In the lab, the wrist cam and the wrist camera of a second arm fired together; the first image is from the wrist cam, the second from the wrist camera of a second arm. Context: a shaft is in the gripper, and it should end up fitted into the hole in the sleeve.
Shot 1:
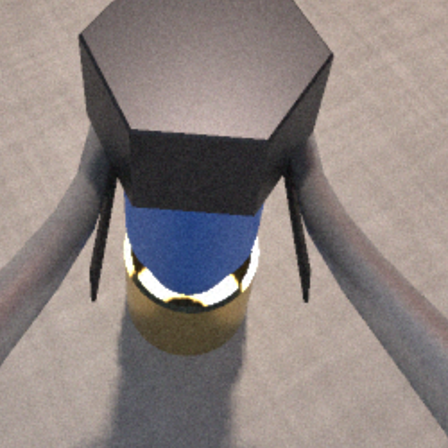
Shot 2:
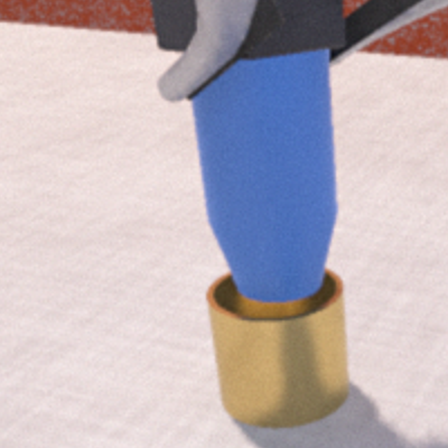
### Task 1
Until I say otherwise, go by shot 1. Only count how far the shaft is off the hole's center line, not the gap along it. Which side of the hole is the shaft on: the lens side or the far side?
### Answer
the lens side

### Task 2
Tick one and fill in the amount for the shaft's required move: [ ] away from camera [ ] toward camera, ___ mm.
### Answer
Away from camera, 3.3 mm

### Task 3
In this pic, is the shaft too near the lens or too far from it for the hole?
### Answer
Too near
